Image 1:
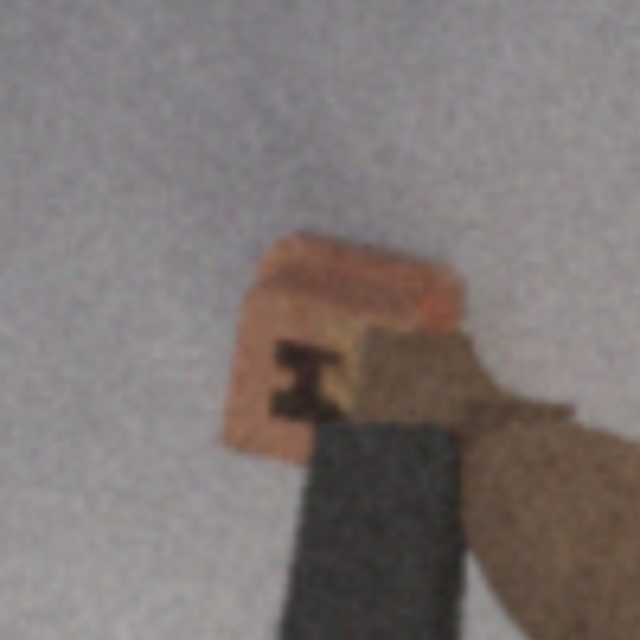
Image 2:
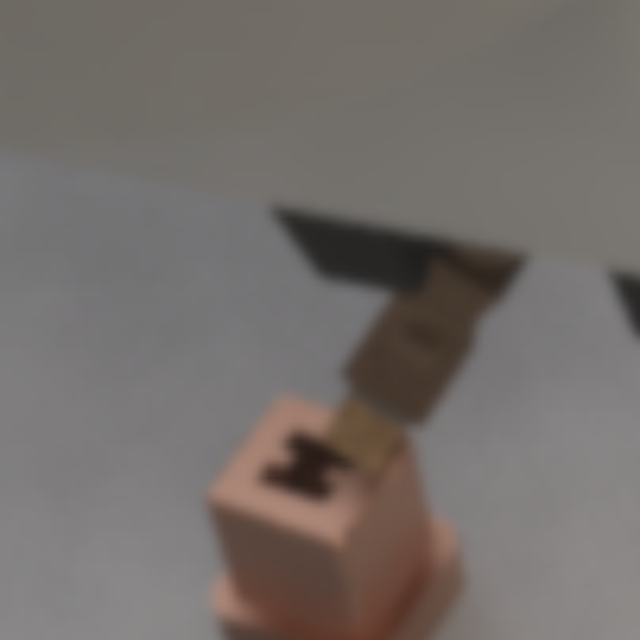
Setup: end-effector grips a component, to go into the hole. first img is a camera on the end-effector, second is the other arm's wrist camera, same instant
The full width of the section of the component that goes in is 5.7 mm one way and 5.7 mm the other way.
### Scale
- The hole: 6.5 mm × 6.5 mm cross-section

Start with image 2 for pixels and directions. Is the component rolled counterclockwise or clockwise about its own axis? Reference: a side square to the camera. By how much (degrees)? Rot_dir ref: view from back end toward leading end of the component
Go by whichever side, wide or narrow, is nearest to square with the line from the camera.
Can't tell exactly from this view: probably between 21.0° clockwise and 10.0° counterclockwise. I'd look again from closer, or from another side.

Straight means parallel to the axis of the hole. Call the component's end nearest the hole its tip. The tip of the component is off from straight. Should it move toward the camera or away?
toward

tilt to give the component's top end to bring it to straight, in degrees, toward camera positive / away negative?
-16.9°

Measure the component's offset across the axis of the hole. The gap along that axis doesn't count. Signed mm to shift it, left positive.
5.0 mm

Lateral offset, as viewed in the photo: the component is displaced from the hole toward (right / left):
Right

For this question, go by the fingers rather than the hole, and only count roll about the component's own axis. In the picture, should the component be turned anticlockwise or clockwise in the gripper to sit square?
anticlockwise

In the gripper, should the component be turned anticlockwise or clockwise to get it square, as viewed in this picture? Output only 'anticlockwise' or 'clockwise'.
anticlockwise

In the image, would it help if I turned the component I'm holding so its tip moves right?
Yes
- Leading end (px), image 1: (359, 355)
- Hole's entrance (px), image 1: (312, 387)
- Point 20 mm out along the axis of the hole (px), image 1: (251, 448)
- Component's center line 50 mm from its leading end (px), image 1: (617, 566)
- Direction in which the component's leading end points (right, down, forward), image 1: [-0.40, -0.32, 0.86]
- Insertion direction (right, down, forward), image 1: [0.07, -0.28, 0.96]
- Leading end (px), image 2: (362, 436)
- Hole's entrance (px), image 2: (309, 465)
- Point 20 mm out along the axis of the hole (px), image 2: (265, 299)
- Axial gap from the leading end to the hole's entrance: 1.4 mm
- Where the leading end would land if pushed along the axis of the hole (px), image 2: (365, 447)
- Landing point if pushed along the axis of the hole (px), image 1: (362, 352)

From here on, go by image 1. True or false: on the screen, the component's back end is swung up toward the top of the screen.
False

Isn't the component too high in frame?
Yes

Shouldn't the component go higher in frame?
No
